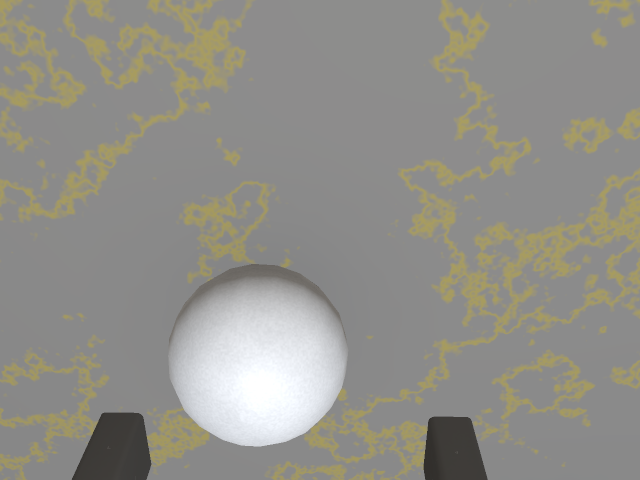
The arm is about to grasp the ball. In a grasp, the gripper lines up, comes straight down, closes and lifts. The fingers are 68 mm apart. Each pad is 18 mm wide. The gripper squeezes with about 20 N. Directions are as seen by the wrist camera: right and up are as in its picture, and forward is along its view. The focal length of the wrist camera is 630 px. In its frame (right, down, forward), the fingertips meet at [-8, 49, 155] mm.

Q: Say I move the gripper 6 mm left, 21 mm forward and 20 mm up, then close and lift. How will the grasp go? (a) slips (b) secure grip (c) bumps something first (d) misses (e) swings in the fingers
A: b

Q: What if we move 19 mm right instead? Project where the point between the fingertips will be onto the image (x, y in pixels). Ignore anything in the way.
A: [361, 440]

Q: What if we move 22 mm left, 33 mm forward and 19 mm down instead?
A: [218, 470]

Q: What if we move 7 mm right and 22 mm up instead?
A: [315, 350]

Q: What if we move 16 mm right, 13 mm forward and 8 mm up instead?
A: [349, 394]

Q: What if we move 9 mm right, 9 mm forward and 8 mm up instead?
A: [322, 397]
